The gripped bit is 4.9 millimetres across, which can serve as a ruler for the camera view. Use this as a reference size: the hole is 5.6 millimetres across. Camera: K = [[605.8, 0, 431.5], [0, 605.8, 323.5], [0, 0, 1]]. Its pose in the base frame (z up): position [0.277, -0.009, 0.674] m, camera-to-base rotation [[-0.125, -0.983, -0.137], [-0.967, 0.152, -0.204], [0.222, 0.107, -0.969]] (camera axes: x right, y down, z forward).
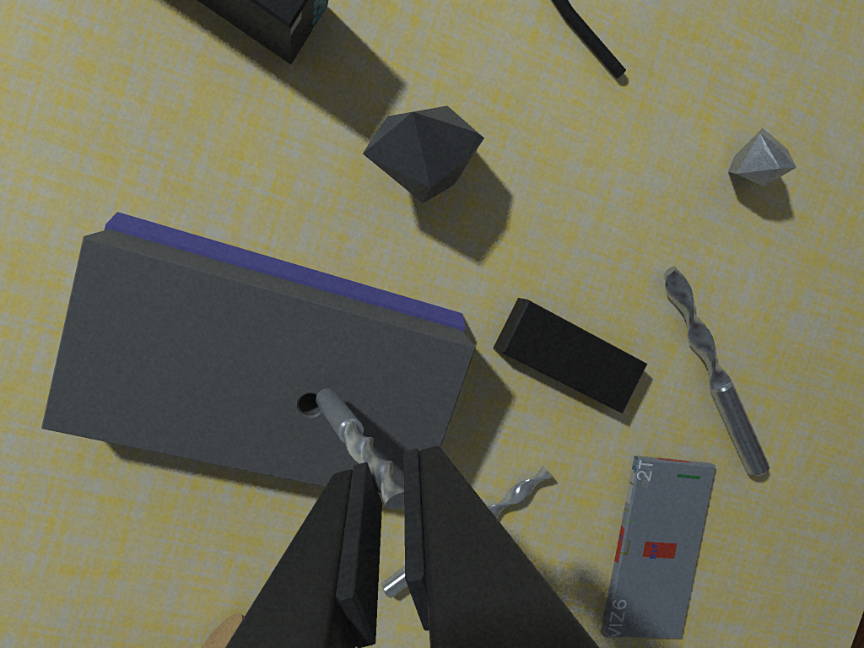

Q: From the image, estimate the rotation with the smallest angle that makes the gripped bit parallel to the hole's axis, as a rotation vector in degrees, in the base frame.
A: [-10, -5, -1]
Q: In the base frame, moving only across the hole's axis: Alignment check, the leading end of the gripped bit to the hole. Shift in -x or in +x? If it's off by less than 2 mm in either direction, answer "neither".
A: -x
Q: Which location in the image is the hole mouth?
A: (310, 405)
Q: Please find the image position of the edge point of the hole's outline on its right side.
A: (322, 405)
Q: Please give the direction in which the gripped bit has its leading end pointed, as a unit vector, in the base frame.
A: [0.05, 0.12, -0.99]
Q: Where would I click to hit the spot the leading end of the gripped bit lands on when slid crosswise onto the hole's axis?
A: (310, 413)
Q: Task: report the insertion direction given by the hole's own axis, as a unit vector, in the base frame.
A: [0.13, -0.06, -0.99]
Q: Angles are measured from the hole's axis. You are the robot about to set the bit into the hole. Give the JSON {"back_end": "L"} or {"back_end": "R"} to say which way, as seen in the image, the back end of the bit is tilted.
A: {"back_end": "R"}
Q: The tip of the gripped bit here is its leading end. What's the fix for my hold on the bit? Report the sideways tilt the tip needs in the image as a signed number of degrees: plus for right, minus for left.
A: 10°
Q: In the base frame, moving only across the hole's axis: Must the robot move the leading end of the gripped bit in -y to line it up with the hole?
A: no
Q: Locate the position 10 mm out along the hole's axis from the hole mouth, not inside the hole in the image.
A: (310, 422)
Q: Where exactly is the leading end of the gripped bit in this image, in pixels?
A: (326, 398)
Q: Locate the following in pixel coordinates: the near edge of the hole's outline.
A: (310, 394)
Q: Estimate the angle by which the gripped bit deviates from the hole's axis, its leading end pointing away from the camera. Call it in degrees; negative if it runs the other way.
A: 6
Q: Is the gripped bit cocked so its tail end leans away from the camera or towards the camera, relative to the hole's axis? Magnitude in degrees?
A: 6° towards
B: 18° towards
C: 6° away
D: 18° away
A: A
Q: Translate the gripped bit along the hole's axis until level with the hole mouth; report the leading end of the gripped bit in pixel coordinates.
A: (326, 390)
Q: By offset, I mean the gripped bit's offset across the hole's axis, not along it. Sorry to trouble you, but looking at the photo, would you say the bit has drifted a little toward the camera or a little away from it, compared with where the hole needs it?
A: toward
